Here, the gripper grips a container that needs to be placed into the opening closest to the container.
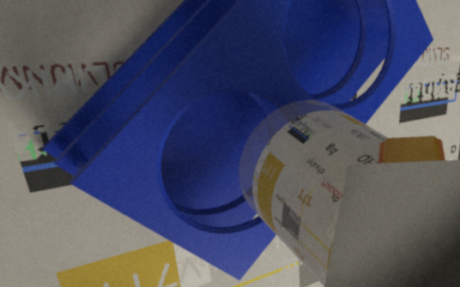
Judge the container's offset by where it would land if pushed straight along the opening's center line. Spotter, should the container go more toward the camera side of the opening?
Yes
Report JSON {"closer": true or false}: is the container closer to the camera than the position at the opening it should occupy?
{"closer": false}
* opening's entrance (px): (237, 164)
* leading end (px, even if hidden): (301, 163)
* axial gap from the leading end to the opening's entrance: 11 mm
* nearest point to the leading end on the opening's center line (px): (250, 172)
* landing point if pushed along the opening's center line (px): (287, 156)
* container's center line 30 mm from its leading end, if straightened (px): (344, 186)
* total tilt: 7°
